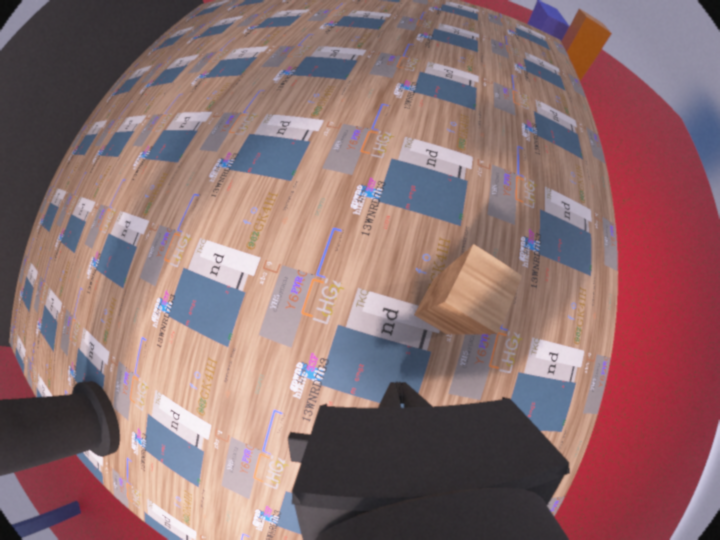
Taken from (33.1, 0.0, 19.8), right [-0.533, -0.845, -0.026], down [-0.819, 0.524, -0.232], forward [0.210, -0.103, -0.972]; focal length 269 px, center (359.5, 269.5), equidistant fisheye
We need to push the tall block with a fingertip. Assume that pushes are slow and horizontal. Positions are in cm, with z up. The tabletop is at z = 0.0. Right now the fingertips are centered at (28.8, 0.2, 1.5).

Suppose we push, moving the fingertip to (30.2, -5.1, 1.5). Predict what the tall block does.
It slides, and turns counterclockwise by about 15° (seen from above).

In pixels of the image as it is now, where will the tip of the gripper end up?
(449, 325)

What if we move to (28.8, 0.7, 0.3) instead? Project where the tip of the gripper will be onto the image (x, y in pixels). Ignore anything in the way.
(389, 386)

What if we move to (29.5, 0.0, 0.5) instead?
(393, 373)

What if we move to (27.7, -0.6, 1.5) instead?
(416, 392)
